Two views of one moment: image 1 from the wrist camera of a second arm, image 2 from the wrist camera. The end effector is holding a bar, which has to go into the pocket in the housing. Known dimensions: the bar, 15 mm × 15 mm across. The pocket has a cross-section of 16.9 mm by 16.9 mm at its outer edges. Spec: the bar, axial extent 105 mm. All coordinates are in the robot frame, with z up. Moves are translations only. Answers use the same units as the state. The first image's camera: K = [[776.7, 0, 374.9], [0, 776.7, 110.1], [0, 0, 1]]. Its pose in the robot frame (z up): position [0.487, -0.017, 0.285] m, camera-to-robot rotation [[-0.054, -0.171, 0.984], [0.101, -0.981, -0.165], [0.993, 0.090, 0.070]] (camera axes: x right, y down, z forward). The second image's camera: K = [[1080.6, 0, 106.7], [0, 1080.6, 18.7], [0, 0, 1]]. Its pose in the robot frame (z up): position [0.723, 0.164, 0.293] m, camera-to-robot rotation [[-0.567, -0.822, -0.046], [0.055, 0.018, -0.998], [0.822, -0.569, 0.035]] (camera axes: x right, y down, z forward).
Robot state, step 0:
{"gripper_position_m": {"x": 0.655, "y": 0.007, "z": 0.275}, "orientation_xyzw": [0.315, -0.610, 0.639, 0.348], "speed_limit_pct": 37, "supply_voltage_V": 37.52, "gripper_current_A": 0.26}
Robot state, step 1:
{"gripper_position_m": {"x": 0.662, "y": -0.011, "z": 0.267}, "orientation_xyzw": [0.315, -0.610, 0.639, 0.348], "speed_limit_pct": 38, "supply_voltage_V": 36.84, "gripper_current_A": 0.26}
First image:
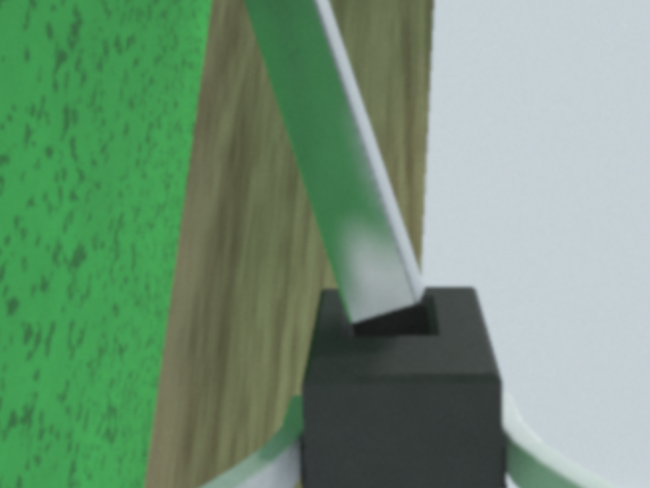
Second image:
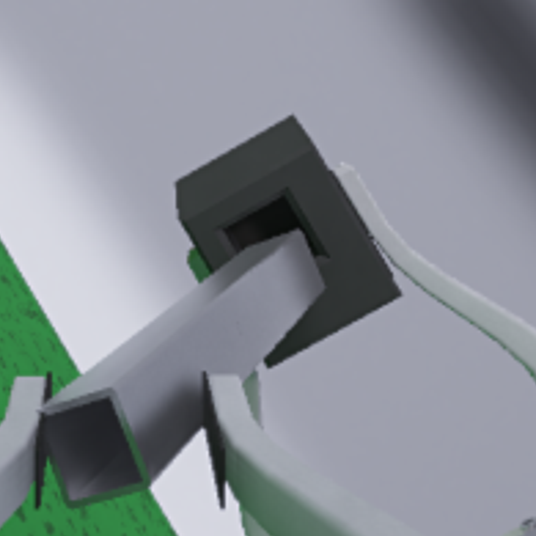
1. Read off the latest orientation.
[0.315, -0.610, 0.639, 0.348]
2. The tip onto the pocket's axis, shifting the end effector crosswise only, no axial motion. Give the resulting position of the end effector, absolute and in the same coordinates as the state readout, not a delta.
{"x": 0.667, "y": -0.011, "z": 0.268}
